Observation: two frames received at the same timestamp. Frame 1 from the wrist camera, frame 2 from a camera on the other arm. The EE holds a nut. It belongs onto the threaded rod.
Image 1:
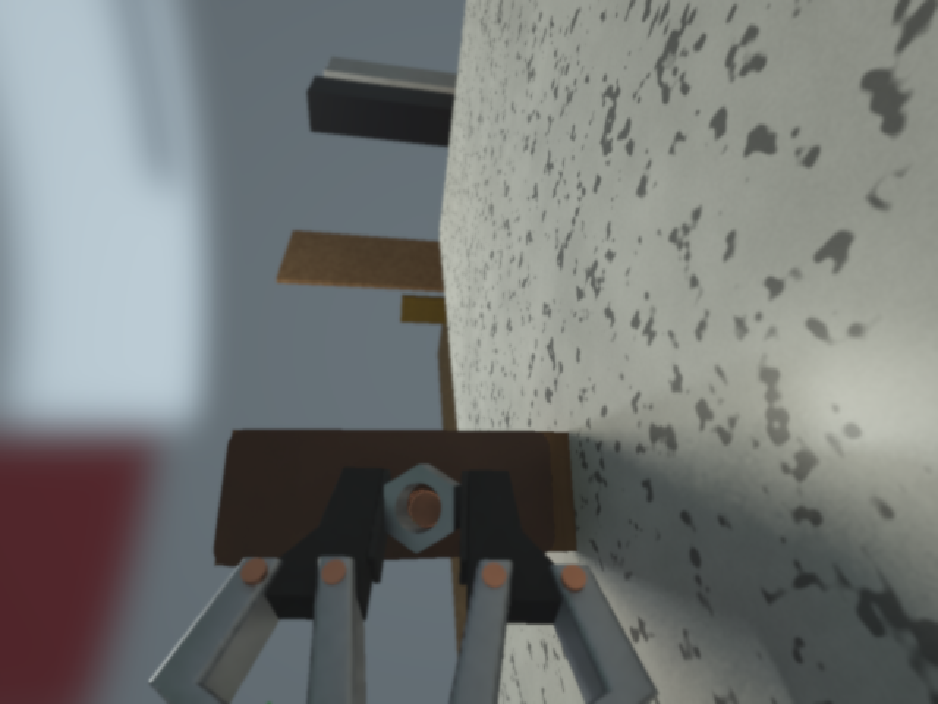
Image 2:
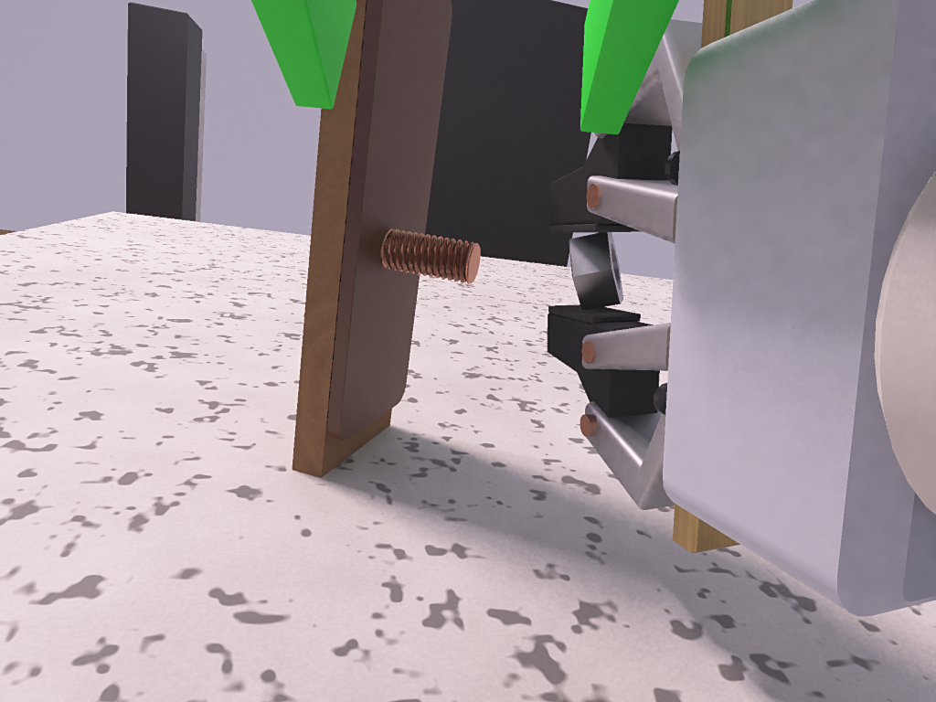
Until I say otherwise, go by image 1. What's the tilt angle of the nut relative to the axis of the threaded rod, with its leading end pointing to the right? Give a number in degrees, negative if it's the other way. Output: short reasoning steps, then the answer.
Leading end at (428, 504)
10 mm back along its center line: (415, 508)
If it were straight, that would be at (432, 507)
The difference has a component of 16.8 px to the left
At about 4.64 px/mm, that's 16.8 / 4.64 = 3.6 mm
Its rear end leans asin(3.6 / 10) = 21° that way, so its leading end points to the right
=> 21

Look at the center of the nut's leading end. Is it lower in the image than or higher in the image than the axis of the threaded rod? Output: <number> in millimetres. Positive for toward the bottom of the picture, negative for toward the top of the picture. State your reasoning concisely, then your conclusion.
Leading end at (428, 504), threaded rod at (426, 509)
Gap along the axis ≈ 23.8 mm
Pushed straight on, it lands at (421, 500)
Its miss has a component of 8.8 px toward the top of the picture
Scale that way ≈ 3.7 px/mm
Offset = 8.8 / 3.7 = 2.4 mm
=> -2.4

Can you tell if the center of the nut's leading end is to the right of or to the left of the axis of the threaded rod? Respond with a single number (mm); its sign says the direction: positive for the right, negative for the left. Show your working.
Leading end at (428, 504), threaded rod at (426, 509)
Gap along the axis ≈ 23.8 mm
Pushed straight on, it lands at (421, 500)
Its miss has a component of 5.6 px to the left
Scale that way ≈ 3.5 px/mm
Offset = 5.6 / 3.5 = 1.6 mm
=> -1.6
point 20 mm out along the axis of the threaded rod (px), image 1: (433, 514)
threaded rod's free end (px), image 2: (474, 263)
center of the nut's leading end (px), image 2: (578, 274)
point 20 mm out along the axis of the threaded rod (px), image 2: (558, 278)
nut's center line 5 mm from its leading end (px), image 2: (600, 269)
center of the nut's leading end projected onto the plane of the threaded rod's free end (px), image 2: (478, 256)
